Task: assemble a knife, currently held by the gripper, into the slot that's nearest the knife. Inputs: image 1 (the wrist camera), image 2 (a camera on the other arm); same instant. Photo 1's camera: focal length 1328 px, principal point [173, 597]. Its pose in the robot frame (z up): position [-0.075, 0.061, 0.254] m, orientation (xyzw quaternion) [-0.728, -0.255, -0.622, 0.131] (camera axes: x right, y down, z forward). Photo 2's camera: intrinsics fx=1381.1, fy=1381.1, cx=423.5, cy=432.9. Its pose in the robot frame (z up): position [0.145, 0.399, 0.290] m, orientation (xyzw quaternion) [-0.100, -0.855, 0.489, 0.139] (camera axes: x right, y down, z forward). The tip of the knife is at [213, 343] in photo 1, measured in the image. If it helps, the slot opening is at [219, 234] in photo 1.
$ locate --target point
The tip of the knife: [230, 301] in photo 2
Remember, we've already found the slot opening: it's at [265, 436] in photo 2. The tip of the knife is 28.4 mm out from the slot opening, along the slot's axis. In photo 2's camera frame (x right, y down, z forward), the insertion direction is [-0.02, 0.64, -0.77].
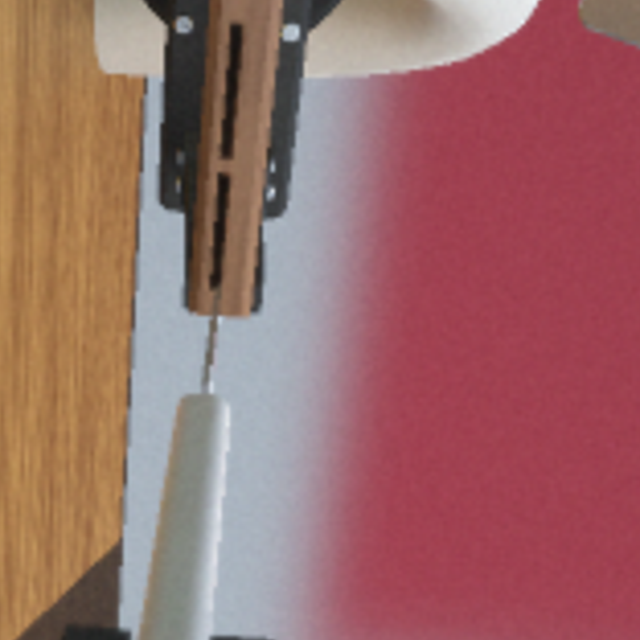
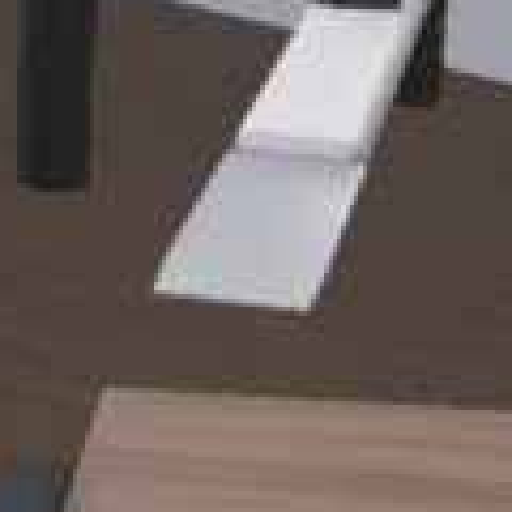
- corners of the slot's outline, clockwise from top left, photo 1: [218, 173], [230, 174], [220, 291], [208, 290]
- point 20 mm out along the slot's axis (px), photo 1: [217, 280]
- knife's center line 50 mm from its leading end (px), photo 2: [303, 146]
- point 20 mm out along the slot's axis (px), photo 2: [282, 341]
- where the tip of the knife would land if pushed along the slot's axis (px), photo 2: [199, 430]
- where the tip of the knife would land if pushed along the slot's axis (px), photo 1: [217, 272]
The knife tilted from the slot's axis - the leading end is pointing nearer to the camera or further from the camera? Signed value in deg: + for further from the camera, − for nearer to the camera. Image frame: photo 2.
-1
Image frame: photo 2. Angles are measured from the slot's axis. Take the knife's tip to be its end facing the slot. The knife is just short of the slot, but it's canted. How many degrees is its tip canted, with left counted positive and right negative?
+7°
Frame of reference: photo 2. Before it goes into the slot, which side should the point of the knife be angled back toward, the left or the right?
It should be angled back toward the right.
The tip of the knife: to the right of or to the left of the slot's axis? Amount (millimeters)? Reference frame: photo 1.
0.0 mm
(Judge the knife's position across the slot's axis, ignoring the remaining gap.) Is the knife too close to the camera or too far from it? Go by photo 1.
Too far
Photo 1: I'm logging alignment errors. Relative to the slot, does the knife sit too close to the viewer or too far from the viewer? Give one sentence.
It sits too far from the viewer.
